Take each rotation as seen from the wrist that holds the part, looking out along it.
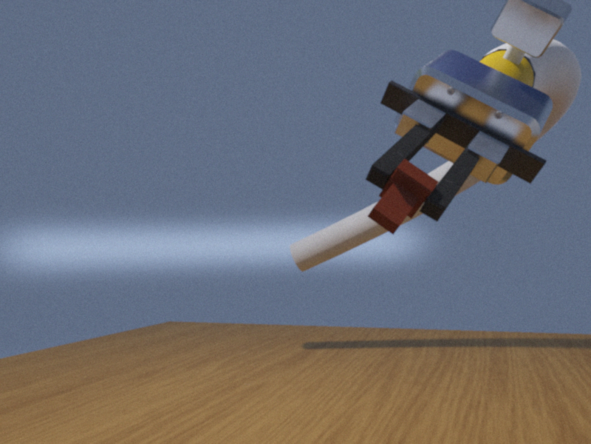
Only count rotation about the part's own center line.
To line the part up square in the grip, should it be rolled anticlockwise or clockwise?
clockwise

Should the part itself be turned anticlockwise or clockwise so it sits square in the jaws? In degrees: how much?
6° clockwise
